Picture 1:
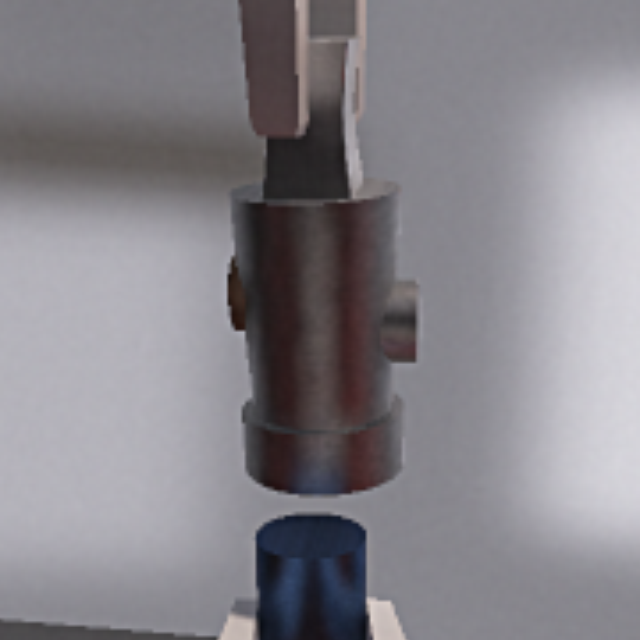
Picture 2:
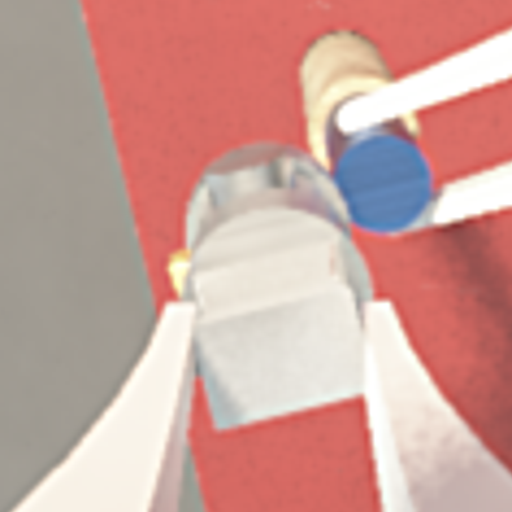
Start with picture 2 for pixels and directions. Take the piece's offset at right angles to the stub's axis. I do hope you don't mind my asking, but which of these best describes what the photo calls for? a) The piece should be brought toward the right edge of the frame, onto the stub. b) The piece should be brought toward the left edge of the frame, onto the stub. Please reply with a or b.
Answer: a

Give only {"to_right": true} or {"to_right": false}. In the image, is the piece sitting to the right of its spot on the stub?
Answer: {"to_right": false}

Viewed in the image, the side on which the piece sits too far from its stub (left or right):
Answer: Left

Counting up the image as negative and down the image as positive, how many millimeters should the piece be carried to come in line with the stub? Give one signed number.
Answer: -5 mm

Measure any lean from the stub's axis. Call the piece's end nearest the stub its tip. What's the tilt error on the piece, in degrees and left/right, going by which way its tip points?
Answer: 2° left

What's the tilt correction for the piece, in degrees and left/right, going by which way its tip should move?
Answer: 2° right
